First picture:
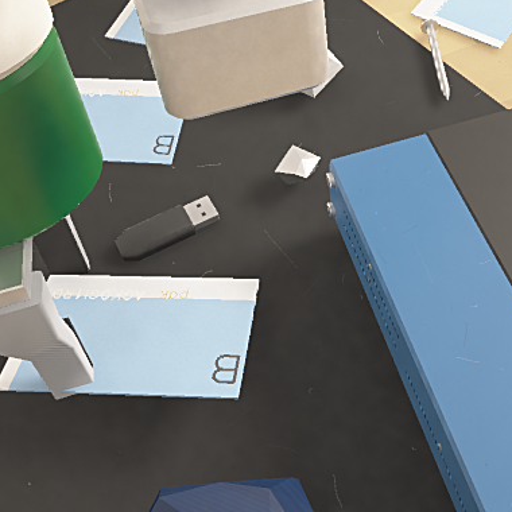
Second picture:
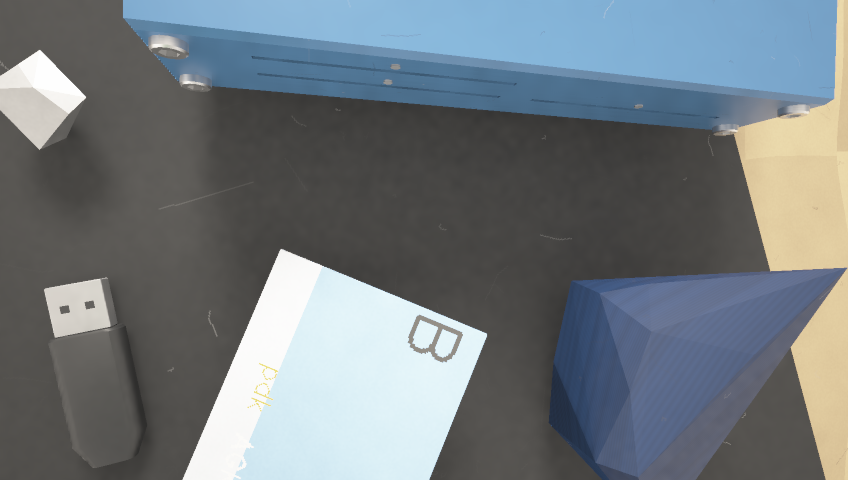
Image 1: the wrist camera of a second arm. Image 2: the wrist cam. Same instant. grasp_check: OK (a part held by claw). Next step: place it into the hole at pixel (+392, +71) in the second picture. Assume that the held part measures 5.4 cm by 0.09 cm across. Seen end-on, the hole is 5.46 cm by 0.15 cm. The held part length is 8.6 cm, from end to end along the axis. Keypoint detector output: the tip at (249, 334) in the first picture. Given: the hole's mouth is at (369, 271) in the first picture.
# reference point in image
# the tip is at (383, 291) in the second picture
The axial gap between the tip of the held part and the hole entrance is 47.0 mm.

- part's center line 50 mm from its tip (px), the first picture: (117, 330)
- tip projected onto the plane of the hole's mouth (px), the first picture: (369, 297)
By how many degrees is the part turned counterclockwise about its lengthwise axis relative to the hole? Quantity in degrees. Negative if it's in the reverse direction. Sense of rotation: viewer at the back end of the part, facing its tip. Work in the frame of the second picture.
+14.3
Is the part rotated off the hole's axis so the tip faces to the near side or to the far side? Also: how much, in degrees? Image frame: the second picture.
far side, 1.5 degrees
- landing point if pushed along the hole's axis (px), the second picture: (387, 96)
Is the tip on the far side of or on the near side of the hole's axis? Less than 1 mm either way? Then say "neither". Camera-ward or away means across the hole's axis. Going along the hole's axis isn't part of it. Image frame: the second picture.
far side
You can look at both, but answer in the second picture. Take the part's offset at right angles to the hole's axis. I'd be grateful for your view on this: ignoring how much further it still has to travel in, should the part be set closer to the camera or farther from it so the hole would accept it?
closer
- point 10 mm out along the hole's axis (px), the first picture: (343, 279)
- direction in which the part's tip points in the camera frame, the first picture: [1.00, 0.01, -0.09]
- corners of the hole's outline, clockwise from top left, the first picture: (345, 212), (397, 335), (397, 336), (345, 214)
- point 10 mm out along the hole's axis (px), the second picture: (391, 120)
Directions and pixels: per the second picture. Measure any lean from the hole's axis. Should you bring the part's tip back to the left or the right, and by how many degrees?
The left, 21.4°
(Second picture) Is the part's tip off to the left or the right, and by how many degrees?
The right, 21.4°
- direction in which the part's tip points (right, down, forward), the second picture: [0.38, -0.92, 0.04]
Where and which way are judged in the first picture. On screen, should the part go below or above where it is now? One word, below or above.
above
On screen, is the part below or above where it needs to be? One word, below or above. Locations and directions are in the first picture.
below
